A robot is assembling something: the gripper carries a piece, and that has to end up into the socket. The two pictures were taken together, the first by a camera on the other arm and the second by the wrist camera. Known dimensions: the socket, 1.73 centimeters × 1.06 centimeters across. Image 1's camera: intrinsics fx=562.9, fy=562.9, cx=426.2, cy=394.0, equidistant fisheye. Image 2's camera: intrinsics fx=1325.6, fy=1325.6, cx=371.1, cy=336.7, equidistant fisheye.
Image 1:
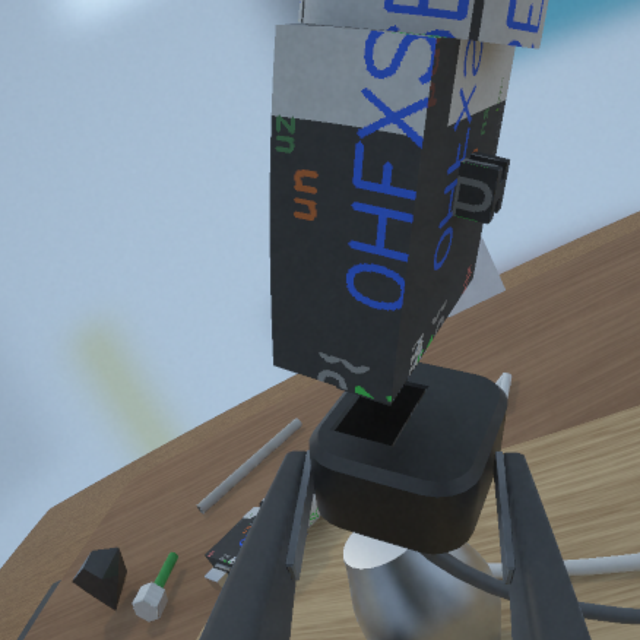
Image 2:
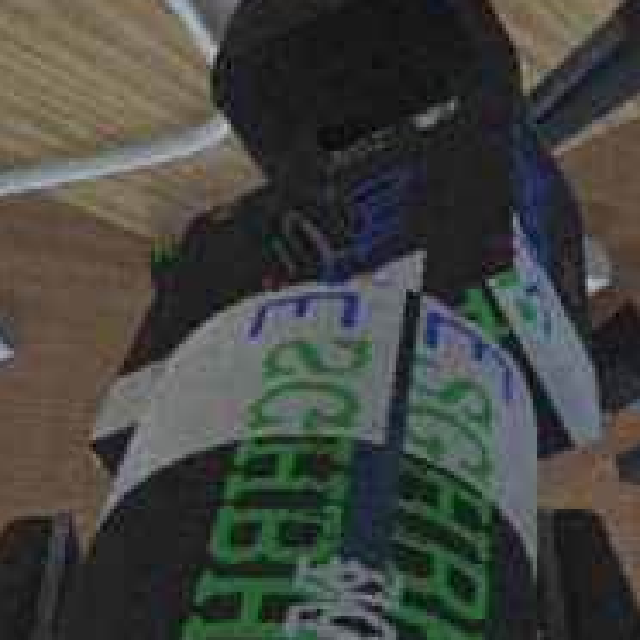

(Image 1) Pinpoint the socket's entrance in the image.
[381, 406]
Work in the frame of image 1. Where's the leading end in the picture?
[382, 371]
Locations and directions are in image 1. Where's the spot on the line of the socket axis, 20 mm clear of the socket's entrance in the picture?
[380, 306]
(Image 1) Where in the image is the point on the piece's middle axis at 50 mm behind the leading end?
[416, 65]
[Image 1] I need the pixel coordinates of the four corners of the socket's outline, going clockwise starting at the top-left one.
[373, 375], [425, 387], [391, 443], [333, 428]
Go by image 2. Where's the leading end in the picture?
[390, 170]
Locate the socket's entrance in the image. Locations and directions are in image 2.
[393, 140]
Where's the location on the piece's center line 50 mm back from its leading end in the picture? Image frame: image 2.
[342, 408]
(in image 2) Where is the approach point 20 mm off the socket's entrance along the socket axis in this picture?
[385, 226]
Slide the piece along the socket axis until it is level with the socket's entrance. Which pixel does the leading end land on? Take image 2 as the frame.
[393, 139]
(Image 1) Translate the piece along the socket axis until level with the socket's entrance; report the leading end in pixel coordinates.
[382, 407]
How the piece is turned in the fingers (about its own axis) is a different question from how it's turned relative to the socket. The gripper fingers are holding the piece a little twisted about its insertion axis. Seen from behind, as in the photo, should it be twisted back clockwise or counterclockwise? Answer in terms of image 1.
Clockwise
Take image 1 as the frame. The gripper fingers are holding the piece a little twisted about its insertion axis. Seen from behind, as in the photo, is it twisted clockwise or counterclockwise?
Counterclockwise
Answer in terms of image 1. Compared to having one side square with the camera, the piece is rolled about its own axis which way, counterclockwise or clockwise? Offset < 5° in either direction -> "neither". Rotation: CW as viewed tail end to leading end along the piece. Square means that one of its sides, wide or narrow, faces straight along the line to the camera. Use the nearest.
clockwise
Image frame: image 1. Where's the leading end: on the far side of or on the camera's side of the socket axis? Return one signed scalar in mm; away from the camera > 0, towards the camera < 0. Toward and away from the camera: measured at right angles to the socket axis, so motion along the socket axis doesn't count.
0
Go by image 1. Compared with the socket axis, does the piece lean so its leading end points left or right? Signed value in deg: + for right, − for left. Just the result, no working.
-5
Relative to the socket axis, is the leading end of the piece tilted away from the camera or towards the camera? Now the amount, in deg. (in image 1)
away, 3°
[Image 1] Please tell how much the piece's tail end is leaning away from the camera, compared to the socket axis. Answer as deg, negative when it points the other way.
-3
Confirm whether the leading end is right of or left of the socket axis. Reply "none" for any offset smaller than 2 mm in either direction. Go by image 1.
none
